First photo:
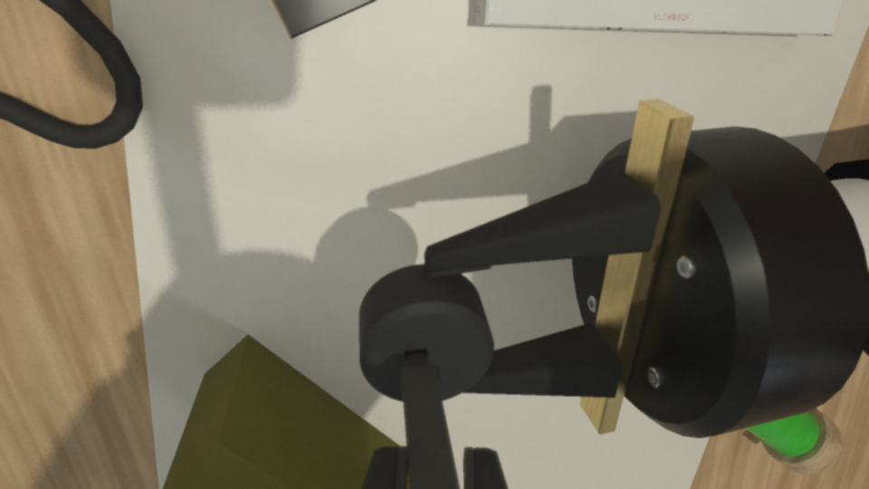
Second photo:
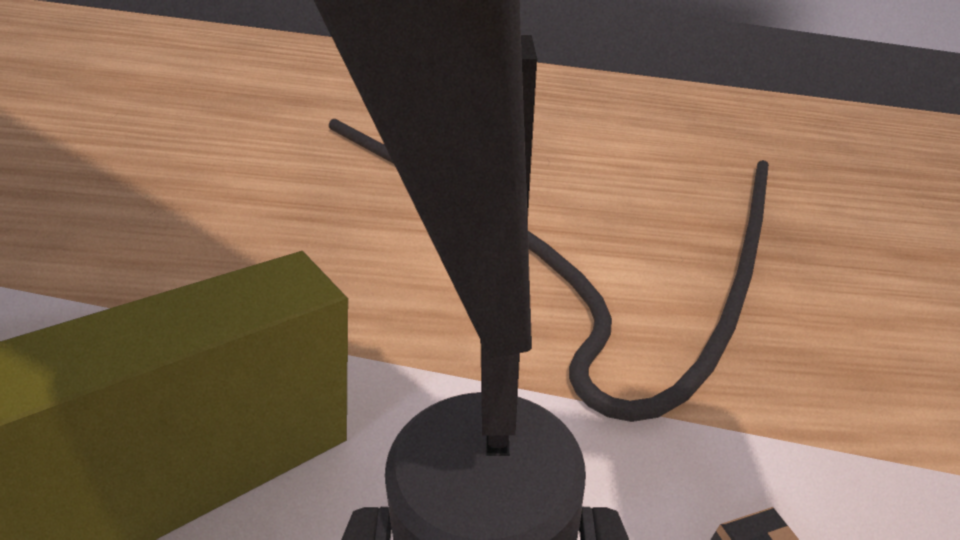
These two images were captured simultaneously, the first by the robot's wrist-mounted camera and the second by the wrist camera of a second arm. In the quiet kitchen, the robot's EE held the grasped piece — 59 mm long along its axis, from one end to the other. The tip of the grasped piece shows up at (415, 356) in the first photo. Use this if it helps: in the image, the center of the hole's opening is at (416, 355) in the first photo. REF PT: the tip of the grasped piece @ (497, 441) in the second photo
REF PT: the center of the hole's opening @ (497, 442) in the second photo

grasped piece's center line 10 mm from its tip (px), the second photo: (498, 395)
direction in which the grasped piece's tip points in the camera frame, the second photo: [0.00, 0.83, 0.56]
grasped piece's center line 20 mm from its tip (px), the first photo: (425, 429)
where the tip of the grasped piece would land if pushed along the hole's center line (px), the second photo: (497, 441)
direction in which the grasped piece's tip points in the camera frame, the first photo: [-0.13, -0.52, 0.84]

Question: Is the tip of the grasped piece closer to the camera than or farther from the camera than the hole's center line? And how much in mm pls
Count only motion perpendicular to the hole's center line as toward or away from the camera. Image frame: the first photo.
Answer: 0.1 mm closer

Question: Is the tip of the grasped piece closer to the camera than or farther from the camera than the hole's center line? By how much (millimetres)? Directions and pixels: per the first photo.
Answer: 0.1 mm closer
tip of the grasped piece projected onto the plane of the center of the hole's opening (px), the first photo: (415, 355)

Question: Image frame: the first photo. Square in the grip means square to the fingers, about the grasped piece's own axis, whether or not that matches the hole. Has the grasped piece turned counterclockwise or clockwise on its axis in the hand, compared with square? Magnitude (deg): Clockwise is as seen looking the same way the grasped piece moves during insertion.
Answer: 0.4° counterclockwise
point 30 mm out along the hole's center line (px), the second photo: (500, 284)
